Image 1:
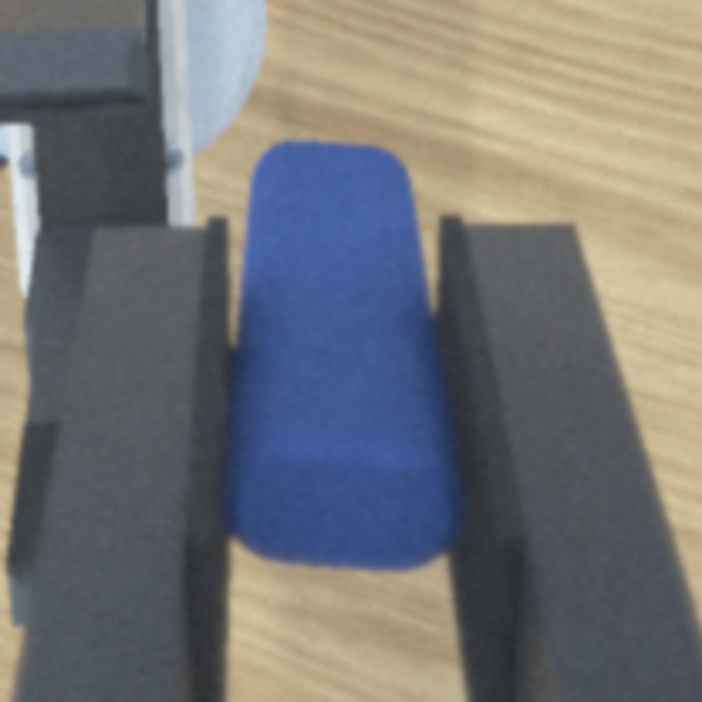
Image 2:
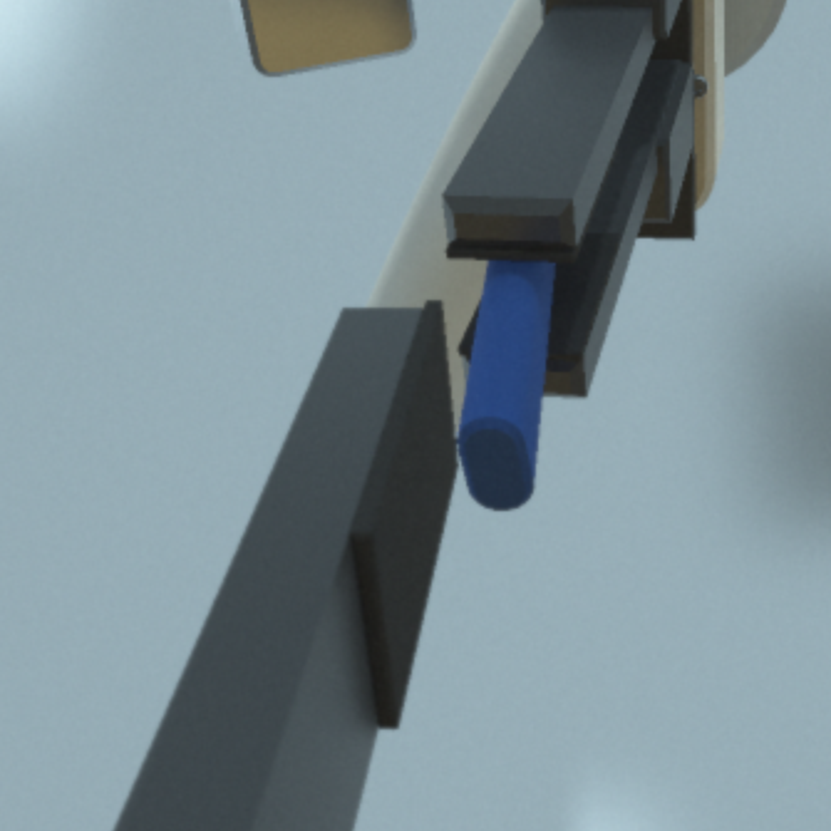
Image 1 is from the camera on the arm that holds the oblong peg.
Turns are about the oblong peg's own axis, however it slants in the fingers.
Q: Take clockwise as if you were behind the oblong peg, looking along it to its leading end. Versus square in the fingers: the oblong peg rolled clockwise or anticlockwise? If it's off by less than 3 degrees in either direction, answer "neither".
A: Clockwise
